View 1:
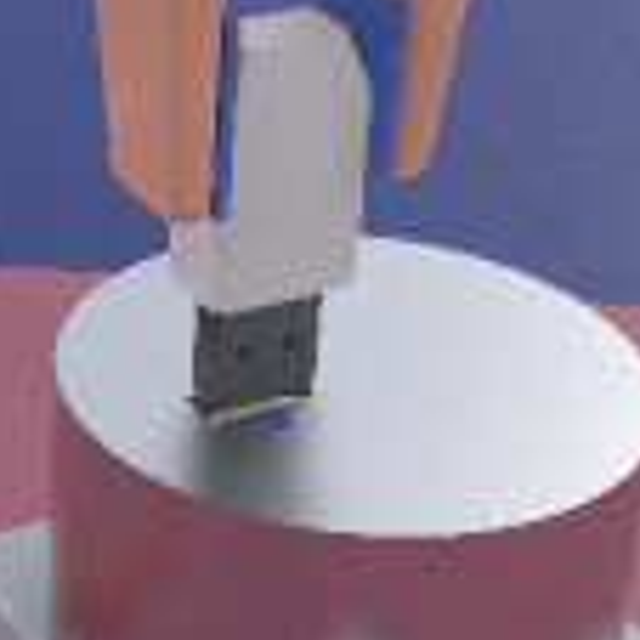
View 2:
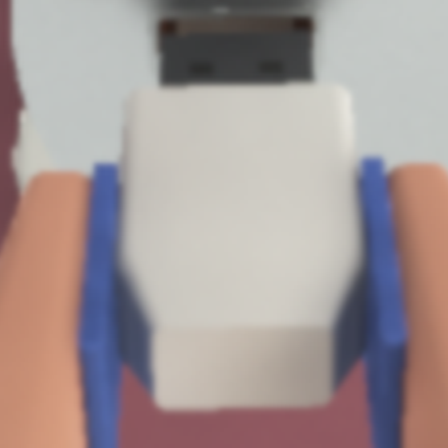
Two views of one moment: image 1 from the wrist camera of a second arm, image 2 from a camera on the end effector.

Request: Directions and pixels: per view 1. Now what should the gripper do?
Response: It's lined up and straight, so slide it straight in.
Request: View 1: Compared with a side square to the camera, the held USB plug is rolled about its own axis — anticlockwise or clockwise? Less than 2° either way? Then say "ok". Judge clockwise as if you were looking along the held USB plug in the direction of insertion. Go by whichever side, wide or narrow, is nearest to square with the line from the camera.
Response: Anticlockwise
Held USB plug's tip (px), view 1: (253, 386)
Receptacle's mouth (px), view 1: (251, 396)
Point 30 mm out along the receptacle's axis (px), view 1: (271, 124)
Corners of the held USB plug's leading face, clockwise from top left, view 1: (189, 388), (291, 363), (316, 384), (213, 410)
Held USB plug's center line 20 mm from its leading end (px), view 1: (266, 207)
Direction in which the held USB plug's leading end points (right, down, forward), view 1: [-0.01, 0.90, 0.44]
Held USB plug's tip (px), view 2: (236, 55)
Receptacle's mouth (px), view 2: (235, 44)
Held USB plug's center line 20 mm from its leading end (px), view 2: (239, 198)
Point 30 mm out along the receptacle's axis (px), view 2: (242, 270)
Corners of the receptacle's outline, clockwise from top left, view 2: (156, 18), (314, 15), (314, 70), (158, 74)
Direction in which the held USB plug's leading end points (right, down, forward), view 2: [-0.02, -0.57, 0.82]
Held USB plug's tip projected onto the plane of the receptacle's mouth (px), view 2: (236, 47)
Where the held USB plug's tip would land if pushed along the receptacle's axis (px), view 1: (252, 397)
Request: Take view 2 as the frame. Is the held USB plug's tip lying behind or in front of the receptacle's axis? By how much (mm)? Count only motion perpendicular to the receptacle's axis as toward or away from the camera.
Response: 0 mm
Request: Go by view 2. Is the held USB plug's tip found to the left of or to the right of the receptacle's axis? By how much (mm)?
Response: 0 mm
